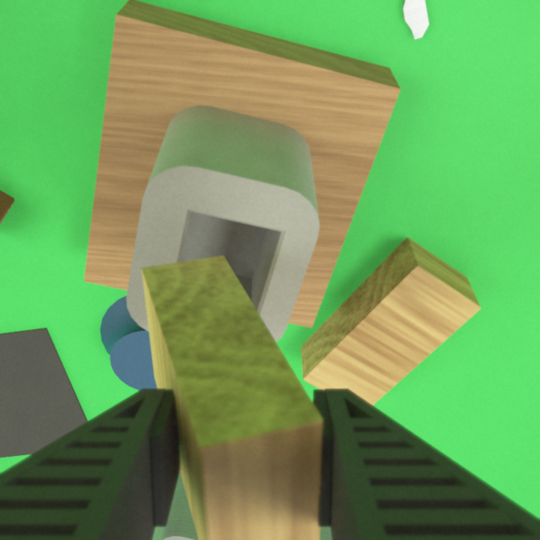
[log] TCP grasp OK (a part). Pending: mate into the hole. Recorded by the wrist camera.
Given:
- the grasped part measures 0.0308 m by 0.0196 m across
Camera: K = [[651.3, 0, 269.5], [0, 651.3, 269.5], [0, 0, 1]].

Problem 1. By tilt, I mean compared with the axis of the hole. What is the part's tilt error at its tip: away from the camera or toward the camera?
The tip is off by 10° away from the camera.

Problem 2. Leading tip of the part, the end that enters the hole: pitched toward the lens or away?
Away

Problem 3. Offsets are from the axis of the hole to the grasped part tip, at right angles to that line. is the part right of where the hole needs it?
no

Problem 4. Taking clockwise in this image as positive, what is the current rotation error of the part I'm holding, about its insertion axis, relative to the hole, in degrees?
-14°

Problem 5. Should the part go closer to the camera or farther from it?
Closer

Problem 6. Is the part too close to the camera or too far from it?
Too far

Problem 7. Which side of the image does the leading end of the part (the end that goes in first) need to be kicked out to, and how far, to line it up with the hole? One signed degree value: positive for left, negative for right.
-16°

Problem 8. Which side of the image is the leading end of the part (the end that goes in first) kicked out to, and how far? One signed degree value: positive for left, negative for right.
16°
